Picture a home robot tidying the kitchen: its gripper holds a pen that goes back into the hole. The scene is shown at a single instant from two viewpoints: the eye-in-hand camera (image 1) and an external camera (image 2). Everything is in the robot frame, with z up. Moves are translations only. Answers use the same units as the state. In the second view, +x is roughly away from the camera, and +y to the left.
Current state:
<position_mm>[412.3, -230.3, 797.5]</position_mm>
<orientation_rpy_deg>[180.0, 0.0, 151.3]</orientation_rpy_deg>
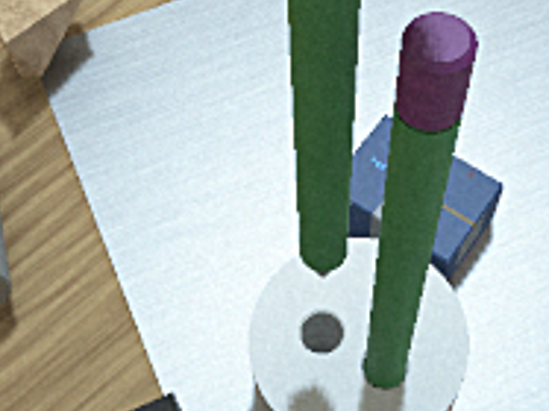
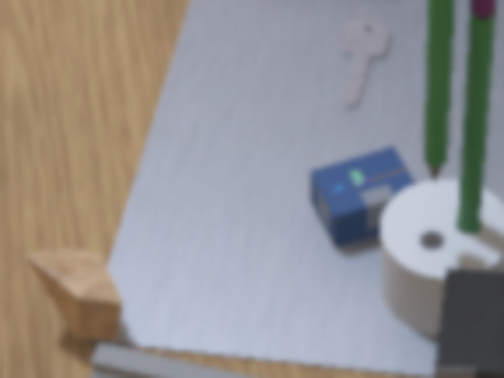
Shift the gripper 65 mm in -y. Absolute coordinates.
[412.3, -295.3, 797.5]
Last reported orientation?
[180.0, 0.0, 151.3]
